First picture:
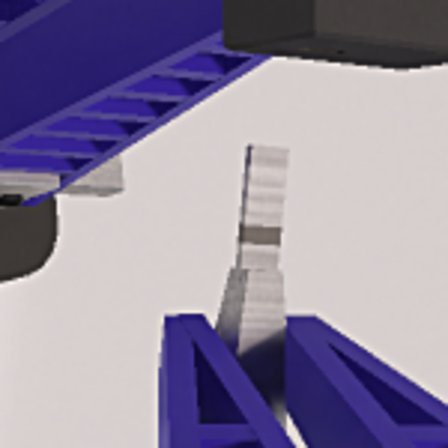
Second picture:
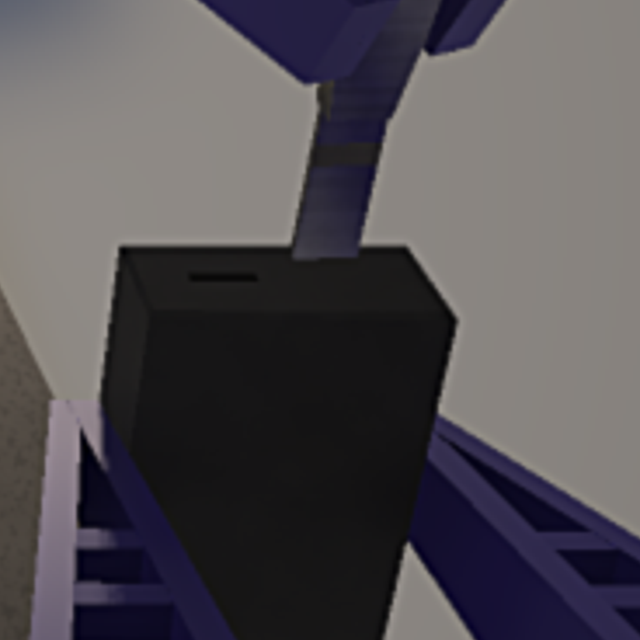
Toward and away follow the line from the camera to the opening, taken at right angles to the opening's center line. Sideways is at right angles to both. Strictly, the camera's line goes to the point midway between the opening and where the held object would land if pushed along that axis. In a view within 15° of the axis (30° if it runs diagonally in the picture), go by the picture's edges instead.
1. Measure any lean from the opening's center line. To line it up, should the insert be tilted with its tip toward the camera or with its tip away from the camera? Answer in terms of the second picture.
Tilt it 5.7° with its tip toward the camera.

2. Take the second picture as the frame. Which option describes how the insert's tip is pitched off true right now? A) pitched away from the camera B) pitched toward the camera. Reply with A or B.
A

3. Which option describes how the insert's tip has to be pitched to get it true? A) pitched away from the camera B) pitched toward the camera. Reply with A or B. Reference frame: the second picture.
B

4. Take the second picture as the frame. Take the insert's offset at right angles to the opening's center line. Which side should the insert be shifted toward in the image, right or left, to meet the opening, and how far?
Left, 7 mm

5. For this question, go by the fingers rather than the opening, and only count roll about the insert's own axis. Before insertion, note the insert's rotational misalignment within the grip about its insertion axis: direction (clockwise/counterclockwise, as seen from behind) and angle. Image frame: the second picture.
Clockwise, 24.7°

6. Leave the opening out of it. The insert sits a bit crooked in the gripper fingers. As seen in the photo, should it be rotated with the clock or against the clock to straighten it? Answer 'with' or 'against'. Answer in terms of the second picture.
against

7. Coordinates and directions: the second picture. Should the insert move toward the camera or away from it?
away
